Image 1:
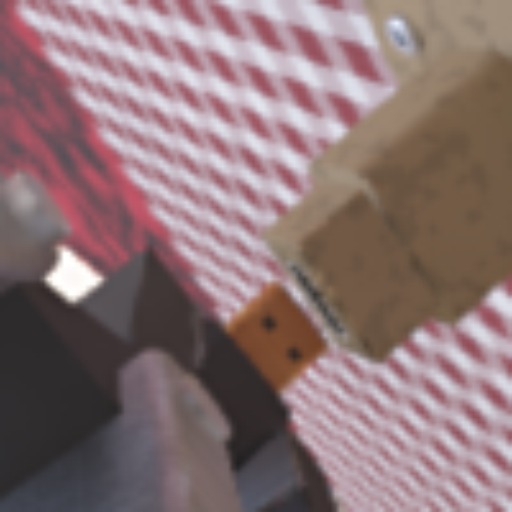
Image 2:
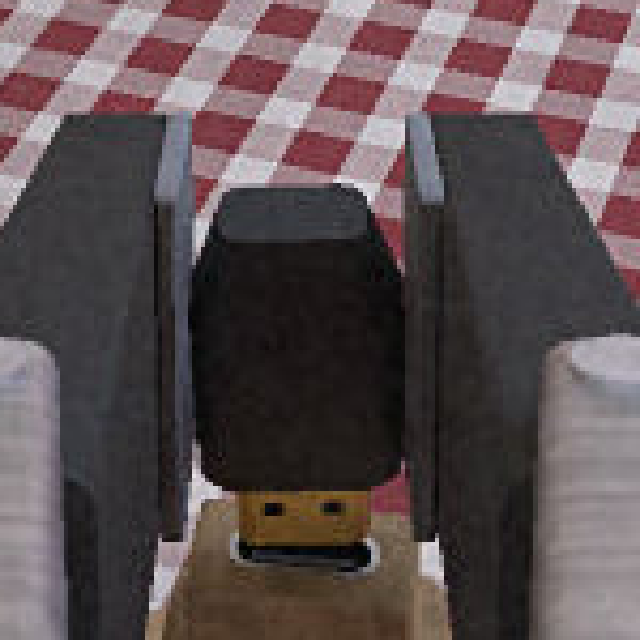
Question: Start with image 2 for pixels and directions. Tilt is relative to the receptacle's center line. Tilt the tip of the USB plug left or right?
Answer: Left
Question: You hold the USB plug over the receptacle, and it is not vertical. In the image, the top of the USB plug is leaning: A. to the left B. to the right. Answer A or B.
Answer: A
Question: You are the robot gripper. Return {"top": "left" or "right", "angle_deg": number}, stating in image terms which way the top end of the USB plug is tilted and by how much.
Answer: {"top": "left", "angle_deg": 1.6}
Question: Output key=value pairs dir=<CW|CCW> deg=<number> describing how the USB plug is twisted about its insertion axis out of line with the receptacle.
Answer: dir=CCW deg=7.1
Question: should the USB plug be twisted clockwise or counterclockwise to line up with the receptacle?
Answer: clockwise
